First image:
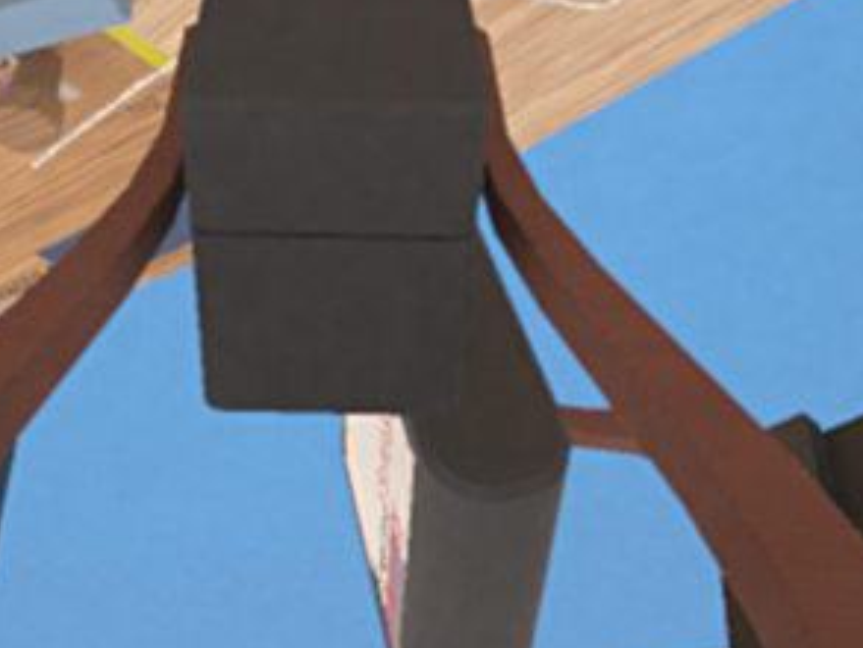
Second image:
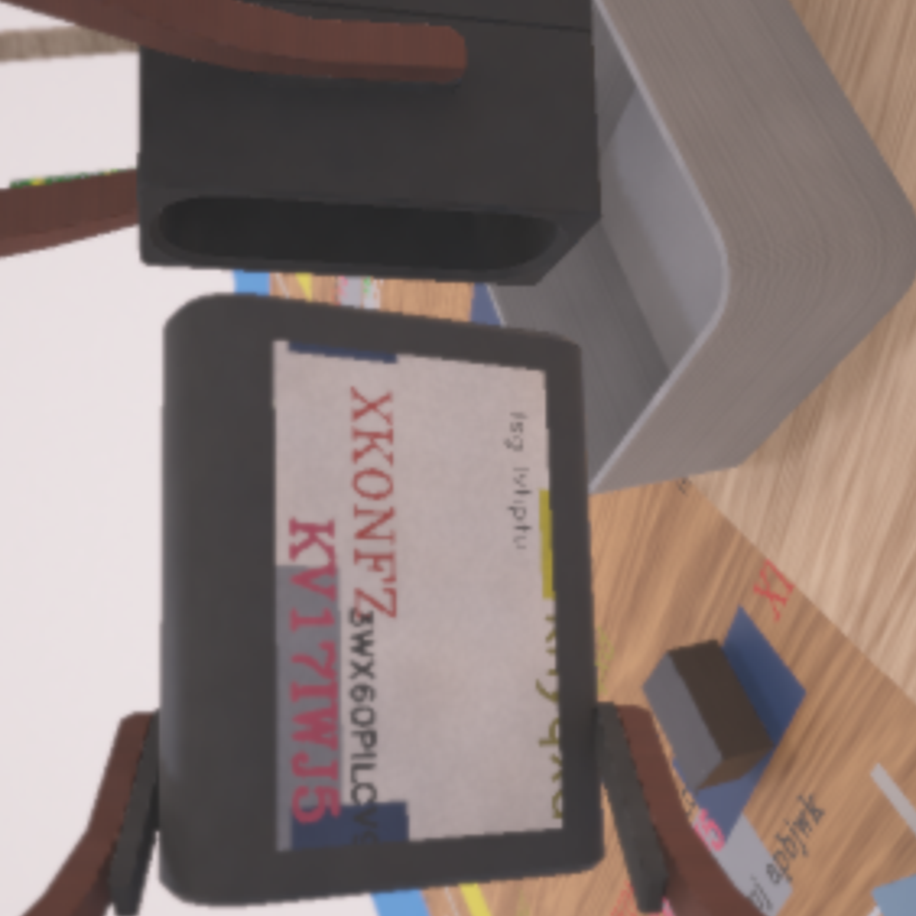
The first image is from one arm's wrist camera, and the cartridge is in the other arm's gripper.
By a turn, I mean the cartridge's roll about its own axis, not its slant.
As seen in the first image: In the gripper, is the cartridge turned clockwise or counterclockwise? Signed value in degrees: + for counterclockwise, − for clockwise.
25
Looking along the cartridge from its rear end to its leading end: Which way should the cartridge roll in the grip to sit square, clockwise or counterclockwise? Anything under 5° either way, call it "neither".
counterclockwise
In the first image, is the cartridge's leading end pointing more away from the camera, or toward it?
toward
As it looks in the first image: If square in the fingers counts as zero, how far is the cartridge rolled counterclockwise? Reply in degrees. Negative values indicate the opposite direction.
25
